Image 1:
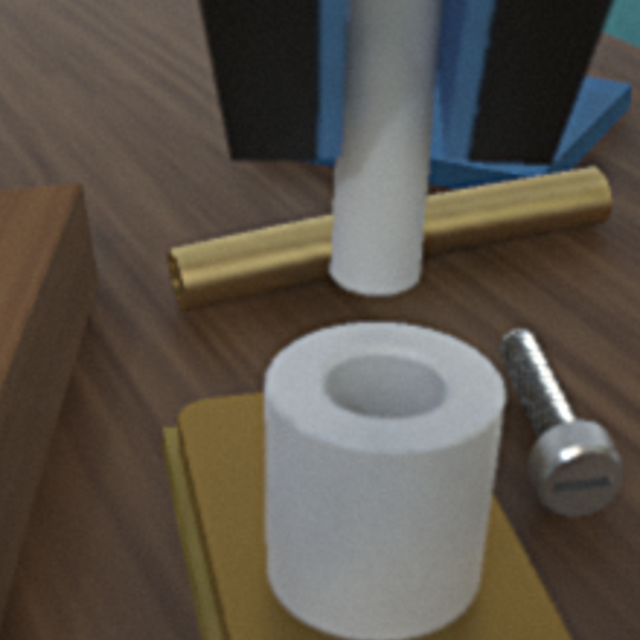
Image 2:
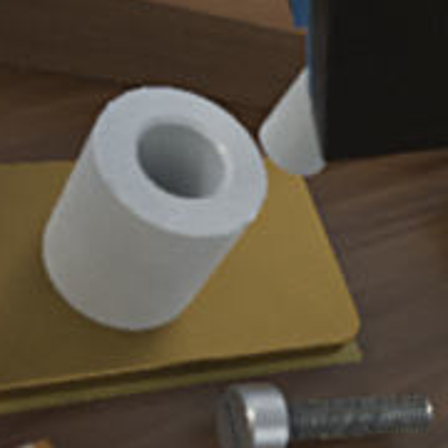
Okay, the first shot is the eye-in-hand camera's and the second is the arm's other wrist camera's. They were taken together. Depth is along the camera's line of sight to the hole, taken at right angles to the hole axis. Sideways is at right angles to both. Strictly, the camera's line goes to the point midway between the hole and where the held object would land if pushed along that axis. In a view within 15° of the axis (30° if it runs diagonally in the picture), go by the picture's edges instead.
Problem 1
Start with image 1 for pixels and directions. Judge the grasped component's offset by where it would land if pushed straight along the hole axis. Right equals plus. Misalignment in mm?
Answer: -2 mm

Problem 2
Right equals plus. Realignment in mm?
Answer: 2 mm

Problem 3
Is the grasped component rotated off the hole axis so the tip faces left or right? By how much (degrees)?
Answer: Left, 1 degree

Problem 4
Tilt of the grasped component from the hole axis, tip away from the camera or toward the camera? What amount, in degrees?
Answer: 0 degrees

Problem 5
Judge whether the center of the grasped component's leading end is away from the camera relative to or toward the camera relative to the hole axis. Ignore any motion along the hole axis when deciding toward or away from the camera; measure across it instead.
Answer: Away

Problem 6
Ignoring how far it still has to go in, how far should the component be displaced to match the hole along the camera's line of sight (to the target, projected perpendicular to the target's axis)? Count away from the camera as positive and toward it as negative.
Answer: -13 mm

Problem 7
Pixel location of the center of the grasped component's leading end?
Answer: (374, 277)

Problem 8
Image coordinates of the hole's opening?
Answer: (385, 379)

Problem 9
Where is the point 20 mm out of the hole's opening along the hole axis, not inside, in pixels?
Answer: (396, 196)

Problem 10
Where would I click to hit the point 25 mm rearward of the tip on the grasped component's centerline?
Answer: (389, 55)

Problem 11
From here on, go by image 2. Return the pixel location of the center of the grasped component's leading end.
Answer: (291, 148)

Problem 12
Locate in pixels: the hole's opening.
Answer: (183, 156)

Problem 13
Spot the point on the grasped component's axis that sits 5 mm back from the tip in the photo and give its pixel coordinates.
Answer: (308, 126)

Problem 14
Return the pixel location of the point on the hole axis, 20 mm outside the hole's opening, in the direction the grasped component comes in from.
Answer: (249, 54)

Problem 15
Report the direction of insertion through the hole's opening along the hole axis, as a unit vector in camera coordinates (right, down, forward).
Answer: [-0.48, 0.39, 0.79]

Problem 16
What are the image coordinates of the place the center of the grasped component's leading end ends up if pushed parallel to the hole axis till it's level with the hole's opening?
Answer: (275, 169)

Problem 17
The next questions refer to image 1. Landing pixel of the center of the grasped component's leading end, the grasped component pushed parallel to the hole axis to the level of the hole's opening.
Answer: (372, 315)
